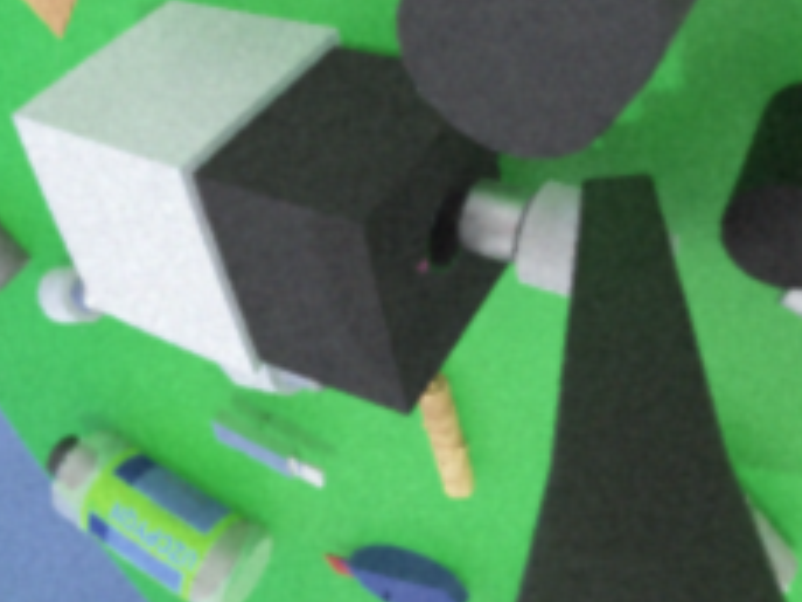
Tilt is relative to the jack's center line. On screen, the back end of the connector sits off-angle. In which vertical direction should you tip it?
Up
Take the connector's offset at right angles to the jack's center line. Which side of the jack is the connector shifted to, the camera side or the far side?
The far side, 4.7 mm.
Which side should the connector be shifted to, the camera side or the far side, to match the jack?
The camera side, 4.7 mm.
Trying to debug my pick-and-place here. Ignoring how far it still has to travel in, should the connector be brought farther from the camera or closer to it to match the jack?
Closer
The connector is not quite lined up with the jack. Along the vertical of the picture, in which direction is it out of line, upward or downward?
Upward
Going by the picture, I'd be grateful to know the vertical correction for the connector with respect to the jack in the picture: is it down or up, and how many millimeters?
Down, 4.1 mm
